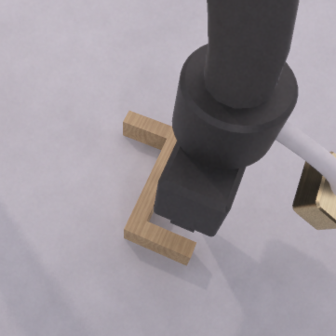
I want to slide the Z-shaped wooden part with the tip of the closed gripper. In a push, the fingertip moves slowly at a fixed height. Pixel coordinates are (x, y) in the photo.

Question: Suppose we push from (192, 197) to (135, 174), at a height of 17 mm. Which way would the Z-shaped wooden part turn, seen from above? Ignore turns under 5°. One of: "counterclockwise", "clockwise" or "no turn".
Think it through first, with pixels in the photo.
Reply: In the photo, it goes mostly left.
The center of mass is at (156, 183).
The push's line passes through the center of mass.
Pushing left, through the center of mass, slides it with almost no turn.
Answer: no turn
